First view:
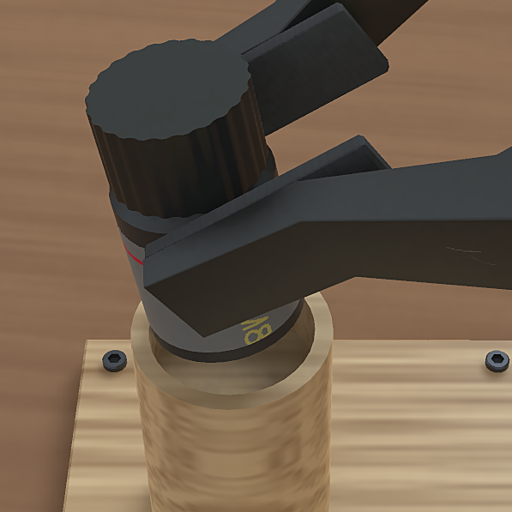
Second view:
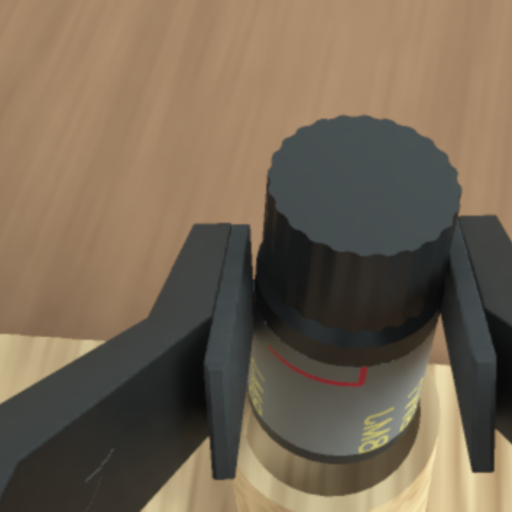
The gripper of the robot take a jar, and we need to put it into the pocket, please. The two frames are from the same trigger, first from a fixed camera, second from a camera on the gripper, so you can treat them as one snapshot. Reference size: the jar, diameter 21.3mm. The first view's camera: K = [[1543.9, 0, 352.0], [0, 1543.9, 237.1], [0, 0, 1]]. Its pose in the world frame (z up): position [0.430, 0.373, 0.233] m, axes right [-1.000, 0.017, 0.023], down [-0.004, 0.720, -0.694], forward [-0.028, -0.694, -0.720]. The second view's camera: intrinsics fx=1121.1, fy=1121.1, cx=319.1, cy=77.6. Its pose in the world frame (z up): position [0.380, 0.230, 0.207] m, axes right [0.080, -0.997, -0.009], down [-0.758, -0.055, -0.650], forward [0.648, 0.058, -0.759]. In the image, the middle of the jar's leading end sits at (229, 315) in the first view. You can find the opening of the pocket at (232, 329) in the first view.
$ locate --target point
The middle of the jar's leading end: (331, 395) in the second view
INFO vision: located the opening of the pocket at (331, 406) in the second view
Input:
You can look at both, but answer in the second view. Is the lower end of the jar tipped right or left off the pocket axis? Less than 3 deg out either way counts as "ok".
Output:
Left

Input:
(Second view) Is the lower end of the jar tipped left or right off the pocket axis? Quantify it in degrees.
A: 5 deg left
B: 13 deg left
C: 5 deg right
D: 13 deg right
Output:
A

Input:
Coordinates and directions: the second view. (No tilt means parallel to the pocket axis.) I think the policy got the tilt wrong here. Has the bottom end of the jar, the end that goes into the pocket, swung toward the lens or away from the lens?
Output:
toward

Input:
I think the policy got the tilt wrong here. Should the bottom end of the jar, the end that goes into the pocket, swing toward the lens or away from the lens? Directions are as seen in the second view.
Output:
away
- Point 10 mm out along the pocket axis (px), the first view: (229, 280)
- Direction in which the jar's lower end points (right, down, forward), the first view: [0.14, 0.74, 0.66]
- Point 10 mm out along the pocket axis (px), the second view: (331, 371)
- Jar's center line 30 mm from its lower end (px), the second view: (356, 236)
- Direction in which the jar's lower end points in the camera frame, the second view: [-0.08, 0.76, 0.65]
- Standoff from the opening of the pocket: 2.8 mm
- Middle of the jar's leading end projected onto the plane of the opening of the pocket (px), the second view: (331, 405)
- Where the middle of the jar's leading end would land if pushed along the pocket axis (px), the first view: (230, 329)
